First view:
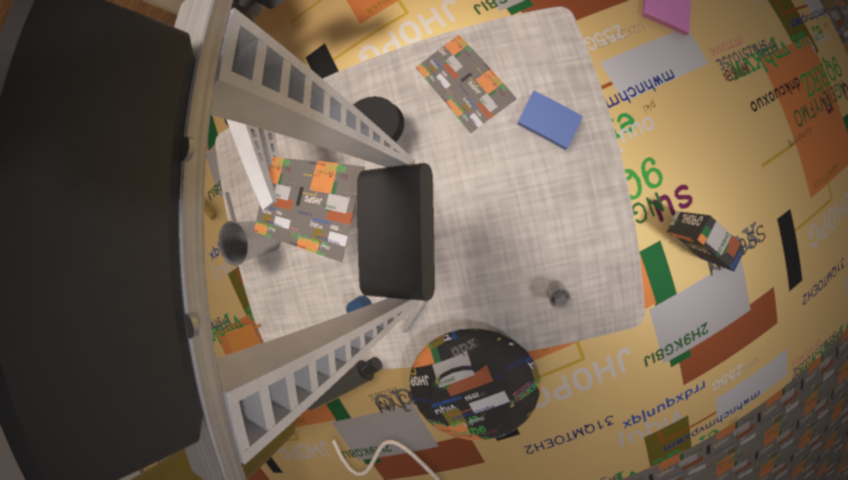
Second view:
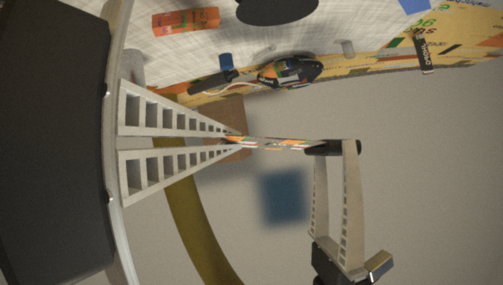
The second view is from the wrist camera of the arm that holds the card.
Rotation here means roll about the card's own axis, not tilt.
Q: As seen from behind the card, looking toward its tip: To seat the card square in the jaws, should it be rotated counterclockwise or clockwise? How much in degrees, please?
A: Clockwise, 10 degrees
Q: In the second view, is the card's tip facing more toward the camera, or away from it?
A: Away
